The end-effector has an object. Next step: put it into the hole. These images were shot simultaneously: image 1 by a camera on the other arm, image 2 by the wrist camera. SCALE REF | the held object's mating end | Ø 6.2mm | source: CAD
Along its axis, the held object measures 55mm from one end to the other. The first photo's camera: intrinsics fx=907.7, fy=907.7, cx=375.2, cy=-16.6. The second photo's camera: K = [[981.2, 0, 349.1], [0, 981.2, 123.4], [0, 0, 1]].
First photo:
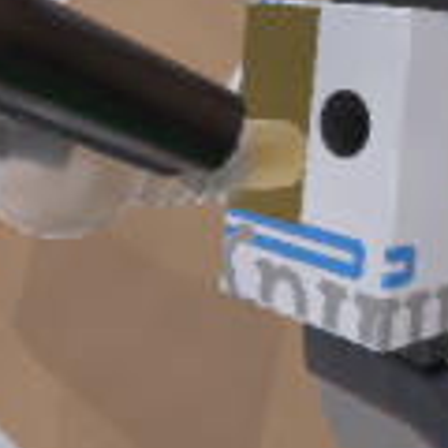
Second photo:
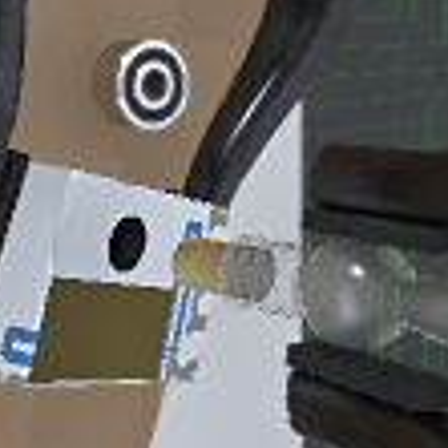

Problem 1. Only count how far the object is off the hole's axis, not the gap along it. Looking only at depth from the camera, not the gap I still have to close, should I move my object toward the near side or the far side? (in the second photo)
Toward the near side.

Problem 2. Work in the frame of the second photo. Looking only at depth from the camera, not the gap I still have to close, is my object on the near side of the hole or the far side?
It's on the far side.

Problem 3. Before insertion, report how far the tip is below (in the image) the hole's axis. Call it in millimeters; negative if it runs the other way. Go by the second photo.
0.7

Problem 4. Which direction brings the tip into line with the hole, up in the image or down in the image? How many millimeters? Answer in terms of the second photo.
Up, 0.7 mm

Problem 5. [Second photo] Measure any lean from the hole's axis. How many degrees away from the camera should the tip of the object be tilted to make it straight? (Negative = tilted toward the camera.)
-3°

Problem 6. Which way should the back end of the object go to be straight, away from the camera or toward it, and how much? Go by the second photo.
Away from the camera, 3 degrees.

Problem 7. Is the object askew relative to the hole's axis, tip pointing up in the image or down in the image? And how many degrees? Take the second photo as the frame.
Down, 1°
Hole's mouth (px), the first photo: (344, 123)
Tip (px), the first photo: (285, 154)
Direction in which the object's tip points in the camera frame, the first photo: [0.63, 0.15, 0.76]
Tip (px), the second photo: (187, 261)
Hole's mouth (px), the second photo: (127, 243)
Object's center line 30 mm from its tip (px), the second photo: (410, 301)
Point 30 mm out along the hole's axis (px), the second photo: (346, 288)
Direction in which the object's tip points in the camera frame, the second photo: [-0.86, -0.07, 0.50]
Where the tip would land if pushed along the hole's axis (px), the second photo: (141, 252)
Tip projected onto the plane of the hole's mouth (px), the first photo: (336, 151)
